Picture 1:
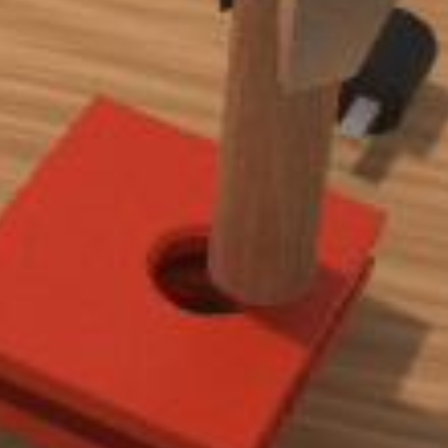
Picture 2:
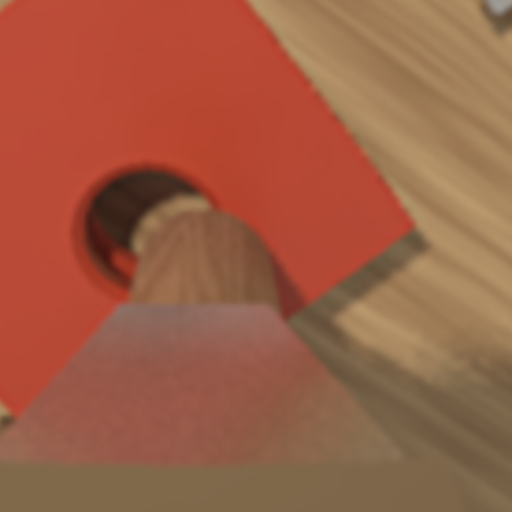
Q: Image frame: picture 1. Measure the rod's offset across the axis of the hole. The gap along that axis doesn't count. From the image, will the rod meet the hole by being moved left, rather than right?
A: Yes

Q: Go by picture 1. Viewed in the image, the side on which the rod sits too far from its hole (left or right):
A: Right

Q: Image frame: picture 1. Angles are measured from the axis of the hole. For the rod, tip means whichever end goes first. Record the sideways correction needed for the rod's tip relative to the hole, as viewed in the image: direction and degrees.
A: Left, 4°

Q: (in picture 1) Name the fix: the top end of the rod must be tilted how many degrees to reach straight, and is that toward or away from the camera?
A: 3 degrees toward the camera
